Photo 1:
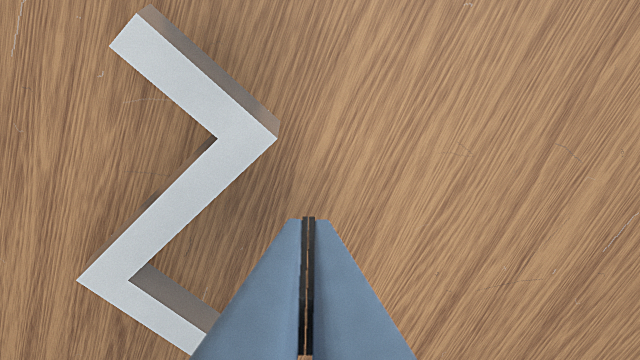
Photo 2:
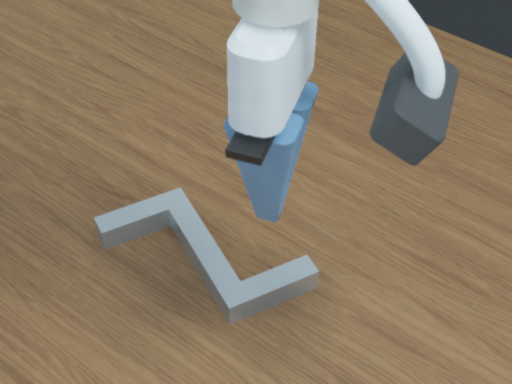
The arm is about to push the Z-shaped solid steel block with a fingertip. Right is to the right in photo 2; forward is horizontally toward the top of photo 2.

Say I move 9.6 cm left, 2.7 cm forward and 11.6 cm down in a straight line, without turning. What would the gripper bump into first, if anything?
Nothing
